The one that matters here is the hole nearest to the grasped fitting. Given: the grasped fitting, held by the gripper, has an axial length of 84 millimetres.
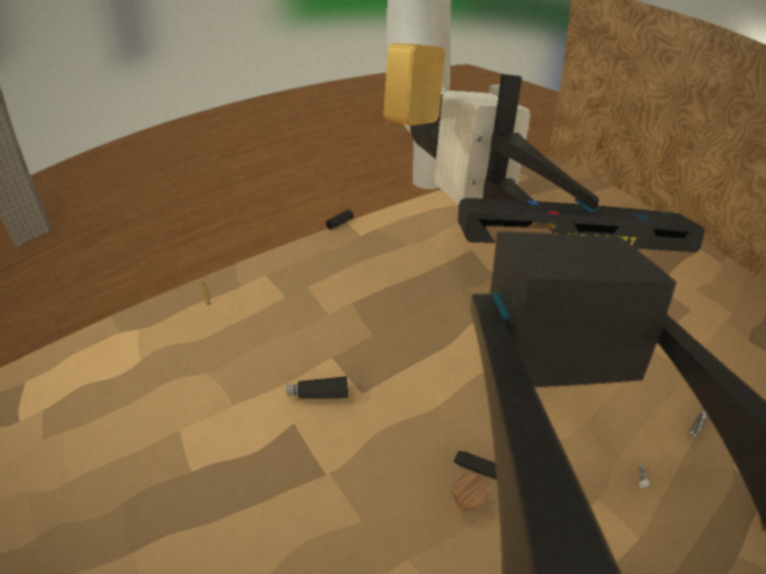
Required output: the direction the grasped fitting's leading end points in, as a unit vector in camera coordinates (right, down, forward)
[0.03, -0.45, 0.89]
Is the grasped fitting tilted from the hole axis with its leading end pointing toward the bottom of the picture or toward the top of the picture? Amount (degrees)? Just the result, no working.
0°
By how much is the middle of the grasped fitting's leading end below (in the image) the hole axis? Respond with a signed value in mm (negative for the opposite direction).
-5.4
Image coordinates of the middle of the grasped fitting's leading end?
(517, 231)
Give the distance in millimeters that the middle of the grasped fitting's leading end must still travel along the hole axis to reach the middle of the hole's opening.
27.7 mm
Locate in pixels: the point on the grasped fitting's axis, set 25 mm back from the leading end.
(533, 253)
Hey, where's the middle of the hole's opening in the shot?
(506, 224)
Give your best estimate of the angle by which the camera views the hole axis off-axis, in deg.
23
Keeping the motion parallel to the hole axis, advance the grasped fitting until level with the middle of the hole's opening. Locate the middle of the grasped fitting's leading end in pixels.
(502, 213)
